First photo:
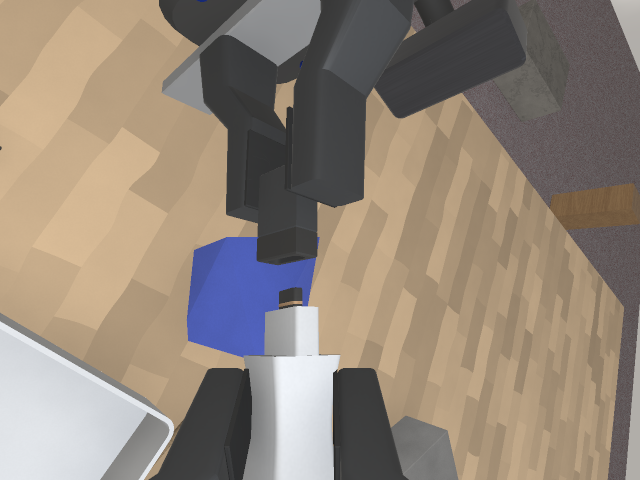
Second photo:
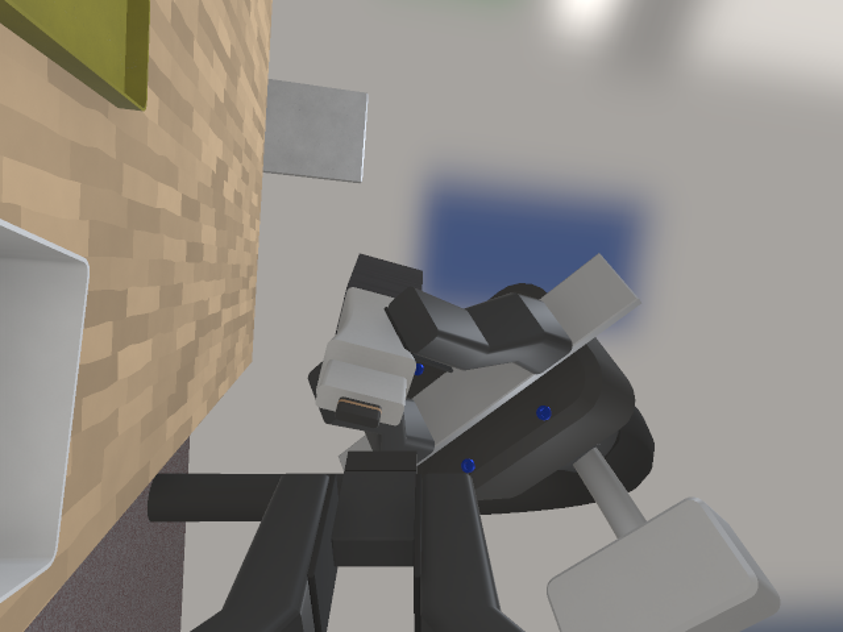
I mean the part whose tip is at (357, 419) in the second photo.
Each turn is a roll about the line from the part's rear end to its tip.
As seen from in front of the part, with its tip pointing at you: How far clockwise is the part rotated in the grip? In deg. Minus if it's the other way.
-31
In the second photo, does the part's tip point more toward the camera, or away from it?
toward
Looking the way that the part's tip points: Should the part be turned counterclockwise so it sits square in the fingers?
yes
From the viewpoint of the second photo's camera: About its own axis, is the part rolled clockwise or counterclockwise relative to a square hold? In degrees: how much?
31° counterclockwise
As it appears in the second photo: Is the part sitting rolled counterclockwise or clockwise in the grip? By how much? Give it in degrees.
31° counterclockwise
